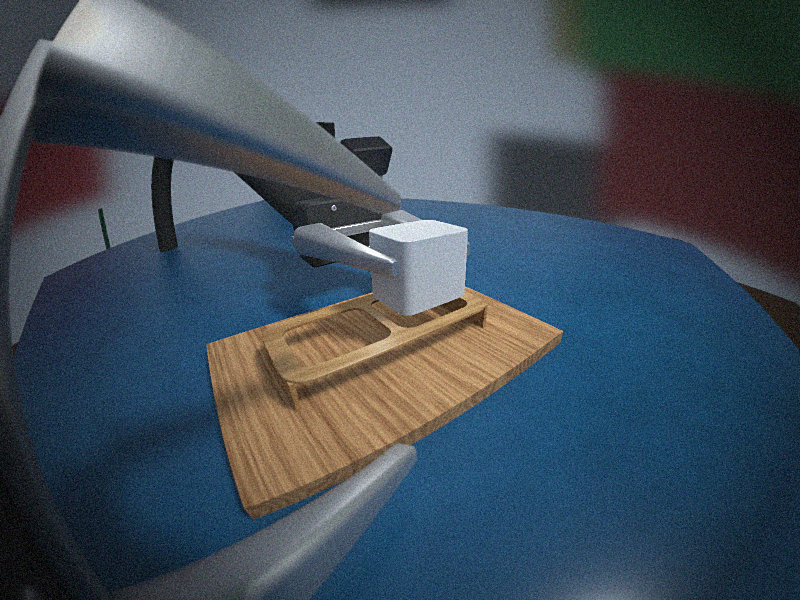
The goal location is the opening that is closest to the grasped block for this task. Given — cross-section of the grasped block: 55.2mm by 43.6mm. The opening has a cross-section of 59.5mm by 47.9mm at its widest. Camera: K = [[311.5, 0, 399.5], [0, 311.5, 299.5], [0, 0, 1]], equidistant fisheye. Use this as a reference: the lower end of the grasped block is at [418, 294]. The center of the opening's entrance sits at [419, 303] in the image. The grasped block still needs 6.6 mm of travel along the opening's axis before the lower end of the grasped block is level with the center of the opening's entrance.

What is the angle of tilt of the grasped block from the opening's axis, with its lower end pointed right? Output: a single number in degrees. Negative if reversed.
0.0
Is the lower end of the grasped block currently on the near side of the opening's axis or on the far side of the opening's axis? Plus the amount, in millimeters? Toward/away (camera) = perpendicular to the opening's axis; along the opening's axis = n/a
Far side, 1 mm
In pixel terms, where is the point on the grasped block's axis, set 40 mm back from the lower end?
[418, 239]
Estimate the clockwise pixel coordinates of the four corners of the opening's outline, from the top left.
[366, 303], [429, 283], [472, 303], [405, 330]
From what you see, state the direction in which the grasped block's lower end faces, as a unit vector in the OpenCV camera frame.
[0.03, 0.90, 0.44]
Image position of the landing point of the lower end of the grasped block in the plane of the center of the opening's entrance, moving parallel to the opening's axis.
[418, 302]
